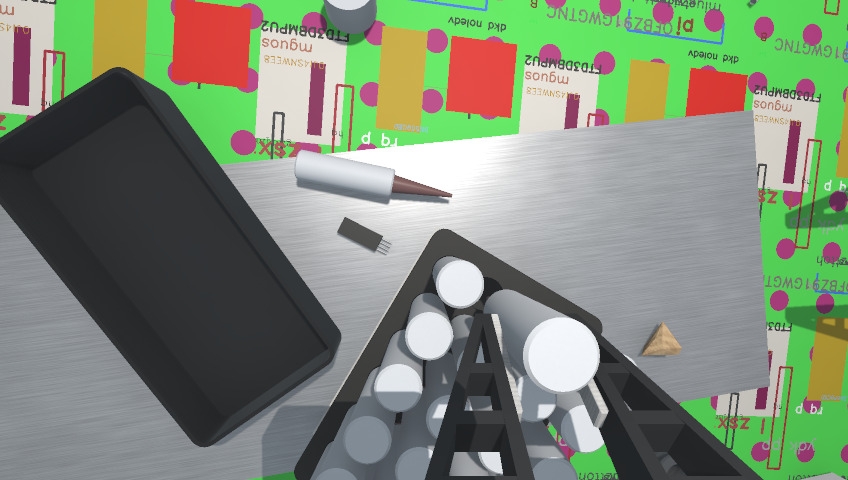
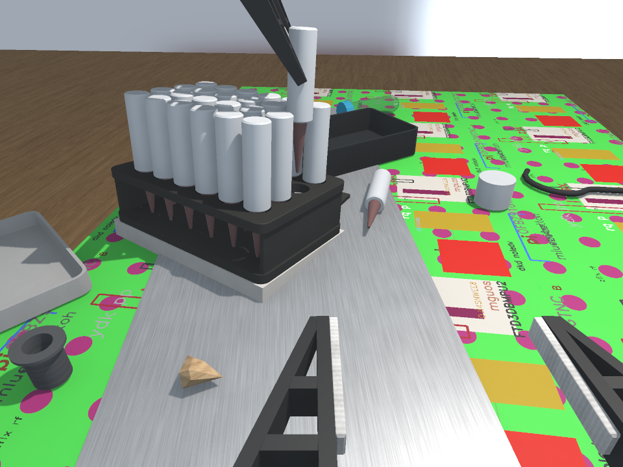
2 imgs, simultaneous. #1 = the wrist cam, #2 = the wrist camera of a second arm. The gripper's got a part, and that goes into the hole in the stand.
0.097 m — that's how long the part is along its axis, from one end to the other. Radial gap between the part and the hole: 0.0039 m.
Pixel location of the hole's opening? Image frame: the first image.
(485, 294)
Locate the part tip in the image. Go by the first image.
(488, 298)
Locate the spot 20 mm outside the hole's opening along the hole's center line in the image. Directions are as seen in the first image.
(492, 300)
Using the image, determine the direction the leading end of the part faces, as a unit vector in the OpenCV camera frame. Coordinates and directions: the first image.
[0.00, 0.01, 1.00]
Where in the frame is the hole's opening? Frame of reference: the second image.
(296, 188)
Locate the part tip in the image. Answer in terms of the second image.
(297, 172)
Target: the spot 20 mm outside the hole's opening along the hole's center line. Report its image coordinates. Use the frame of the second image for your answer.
(297, 162)
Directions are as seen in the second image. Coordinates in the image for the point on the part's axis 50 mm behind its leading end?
(300, 103)
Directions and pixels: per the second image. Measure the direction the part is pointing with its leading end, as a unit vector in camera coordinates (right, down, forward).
[-0.05, 0.88, 0.46]
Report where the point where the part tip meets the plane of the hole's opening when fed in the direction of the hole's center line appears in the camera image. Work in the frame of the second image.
(296, 187)
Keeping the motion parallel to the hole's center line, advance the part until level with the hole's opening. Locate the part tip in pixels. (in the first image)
(484, 295)
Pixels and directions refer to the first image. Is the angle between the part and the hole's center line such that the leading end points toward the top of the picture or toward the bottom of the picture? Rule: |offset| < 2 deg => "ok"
ok
